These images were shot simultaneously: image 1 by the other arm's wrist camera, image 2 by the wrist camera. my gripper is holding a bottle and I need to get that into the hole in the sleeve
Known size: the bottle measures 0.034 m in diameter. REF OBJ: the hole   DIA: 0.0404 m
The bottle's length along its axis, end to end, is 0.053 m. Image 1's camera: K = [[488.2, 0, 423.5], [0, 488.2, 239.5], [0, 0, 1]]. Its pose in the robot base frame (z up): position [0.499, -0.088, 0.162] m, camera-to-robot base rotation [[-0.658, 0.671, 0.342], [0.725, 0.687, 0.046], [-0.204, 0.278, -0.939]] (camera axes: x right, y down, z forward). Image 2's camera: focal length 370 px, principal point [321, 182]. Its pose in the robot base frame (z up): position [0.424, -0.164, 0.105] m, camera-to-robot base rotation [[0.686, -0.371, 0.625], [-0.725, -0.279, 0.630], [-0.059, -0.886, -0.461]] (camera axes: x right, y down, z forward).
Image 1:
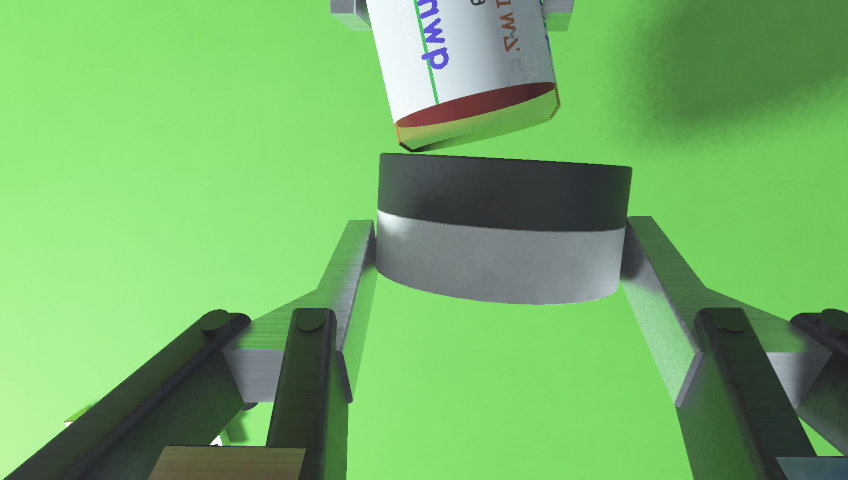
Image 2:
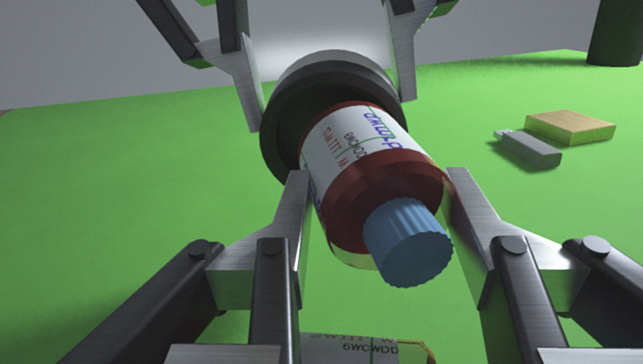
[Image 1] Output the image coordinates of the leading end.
[479, 136]

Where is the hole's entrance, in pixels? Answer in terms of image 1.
[501, 159]

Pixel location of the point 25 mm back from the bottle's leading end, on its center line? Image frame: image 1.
[454, 14]

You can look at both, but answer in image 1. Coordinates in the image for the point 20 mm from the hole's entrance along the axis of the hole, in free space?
[509, 61]

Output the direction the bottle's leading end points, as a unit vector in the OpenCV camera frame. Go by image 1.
[0.22, 0.97, 0.11]

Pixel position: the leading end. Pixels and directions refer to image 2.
[347, 147]

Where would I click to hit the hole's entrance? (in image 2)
[333, 145]

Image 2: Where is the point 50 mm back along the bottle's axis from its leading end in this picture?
[412, 252]

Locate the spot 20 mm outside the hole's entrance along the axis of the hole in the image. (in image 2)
[331, 178]

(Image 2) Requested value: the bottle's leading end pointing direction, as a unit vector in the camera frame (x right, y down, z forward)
[-0.23, -0.54, 0.81]

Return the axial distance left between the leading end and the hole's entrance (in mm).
4.6 mm

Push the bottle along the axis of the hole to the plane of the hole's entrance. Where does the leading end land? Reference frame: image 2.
[346, 140]

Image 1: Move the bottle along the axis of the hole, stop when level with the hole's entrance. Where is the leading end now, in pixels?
[478, 158]

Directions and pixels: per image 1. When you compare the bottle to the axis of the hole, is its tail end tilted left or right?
Left

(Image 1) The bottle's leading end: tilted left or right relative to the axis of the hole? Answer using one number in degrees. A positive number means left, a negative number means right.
-16

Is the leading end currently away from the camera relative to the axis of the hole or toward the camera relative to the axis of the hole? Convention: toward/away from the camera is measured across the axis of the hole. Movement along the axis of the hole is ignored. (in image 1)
Toward

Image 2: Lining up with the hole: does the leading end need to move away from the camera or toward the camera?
Away

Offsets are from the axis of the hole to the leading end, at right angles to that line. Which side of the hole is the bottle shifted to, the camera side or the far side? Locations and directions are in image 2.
The camera side, 1.7 mm.

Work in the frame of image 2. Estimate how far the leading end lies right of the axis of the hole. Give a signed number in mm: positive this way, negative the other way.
+4.7

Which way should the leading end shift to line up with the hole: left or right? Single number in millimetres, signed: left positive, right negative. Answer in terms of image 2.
+4.7
